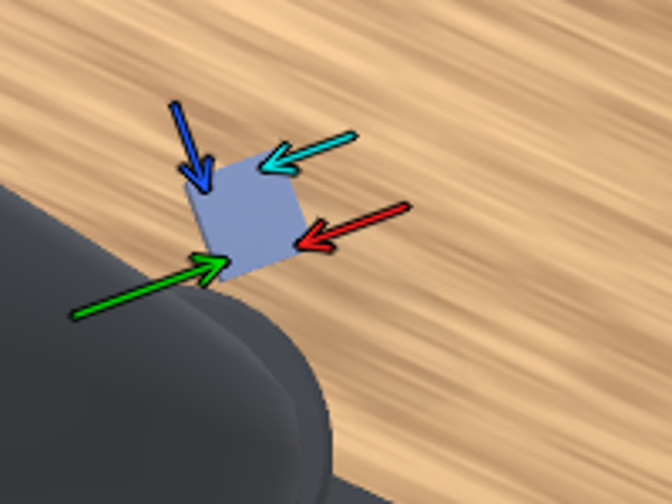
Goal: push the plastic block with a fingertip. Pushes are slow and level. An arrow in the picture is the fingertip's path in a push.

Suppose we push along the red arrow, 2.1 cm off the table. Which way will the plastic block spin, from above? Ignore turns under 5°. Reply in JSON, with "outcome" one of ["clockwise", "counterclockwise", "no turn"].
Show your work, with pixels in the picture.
The push goes from (405, 206) to (301, 244).
In the picture, it goes mostly left.
The center of mass is at (247, 216).
The push's line passes below the center of mass.
Pushing left, below the center of mass, turns it clockwise.
Answer: {"outcome": "clockwise"}
